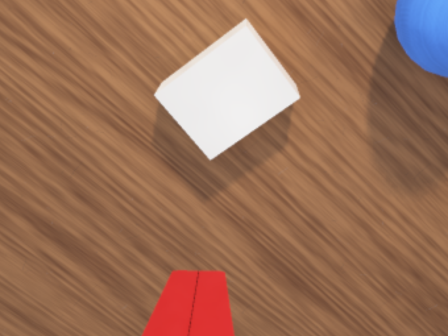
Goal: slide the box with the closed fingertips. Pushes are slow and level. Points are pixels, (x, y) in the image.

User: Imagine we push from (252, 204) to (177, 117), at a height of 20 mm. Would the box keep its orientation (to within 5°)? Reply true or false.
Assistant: false
